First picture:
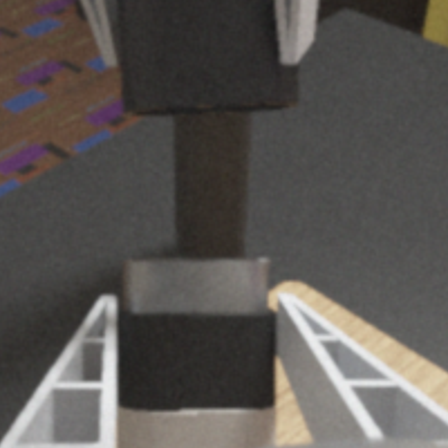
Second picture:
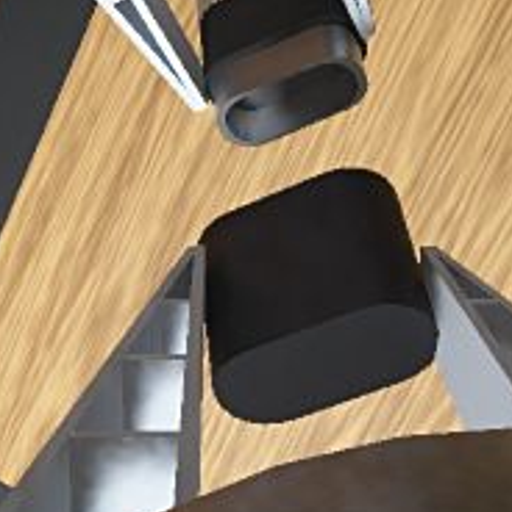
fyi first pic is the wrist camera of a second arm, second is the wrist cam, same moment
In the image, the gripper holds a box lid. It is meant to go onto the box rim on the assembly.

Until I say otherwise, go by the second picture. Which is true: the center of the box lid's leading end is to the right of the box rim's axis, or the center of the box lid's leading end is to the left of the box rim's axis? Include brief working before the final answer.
Leading end at (297,227), box rim at (291,103)
Gap along the axis ≈ 29.2 mm
Pushed straight on, it lands at (279,112)
Its miss has a component of 13.6 px to the left
Scale that way ≈ 5.5 px/mm
Offset = 13.6 / 5.5 = 2.5 mm
So: left
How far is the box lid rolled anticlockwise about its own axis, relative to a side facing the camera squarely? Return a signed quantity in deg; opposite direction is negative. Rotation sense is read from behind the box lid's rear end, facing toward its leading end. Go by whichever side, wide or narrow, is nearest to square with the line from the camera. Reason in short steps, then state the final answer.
Across its leading end, its midline runs from (204,265) to (394,188)
Square to the camera, that would run from (195,247) to (400,207)
So it's rolled about 15° anticlockwise
So: 15
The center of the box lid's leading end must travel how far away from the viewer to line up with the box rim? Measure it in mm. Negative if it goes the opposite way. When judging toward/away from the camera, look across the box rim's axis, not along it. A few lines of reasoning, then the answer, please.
The second picture: leading end at (297,227), box rim at (291,103)
The first picture: leading end at (210,110), box rim at (196,260)
Let g be the gap along the axis, d the offset away from the second picture's camera, and s the offset to the right in the second picture
s ≈ -2.5 mm
In the second picture it looks 20.4 mm out along the axis: 0.66 g + 0.75 d + 0.01 s = 20.4
In the first picture it looks 29.2 mm out along the axis: 1.0 g + 0.05 d + 0.01 s = 29.2
Solving: g = 29.1 mm, d = 1.6 mm
So: -1.6
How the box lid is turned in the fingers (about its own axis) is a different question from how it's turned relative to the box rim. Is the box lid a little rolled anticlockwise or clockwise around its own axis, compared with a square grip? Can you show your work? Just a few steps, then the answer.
Across its leading end, its midline runs from (204,265) to (394,188)
Square in the fingers, that would run from (193,234) to (400,221)
So it's rolled about 26° anticlockwise
So: anticlockwise
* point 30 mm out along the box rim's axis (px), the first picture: (196,105)
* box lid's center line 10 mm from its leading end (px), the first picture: (208,57)
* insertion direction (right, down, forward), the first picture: [0.01, 1.00, 0.09]
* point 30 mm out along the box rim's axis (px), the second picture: (311,222)
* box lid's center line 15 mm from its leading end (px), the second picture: (310,294)
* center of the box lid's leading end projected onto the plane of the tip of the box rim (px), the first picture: (210,259)
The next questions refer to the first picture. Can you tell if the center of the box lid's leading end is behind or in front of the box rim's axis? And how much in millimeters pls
1.1 mm behind
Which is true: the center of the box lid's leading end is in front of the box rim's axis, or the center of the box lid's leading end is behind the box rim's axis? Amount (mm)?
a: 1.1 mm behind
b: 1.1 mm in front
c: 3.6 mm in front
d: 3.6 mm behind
a
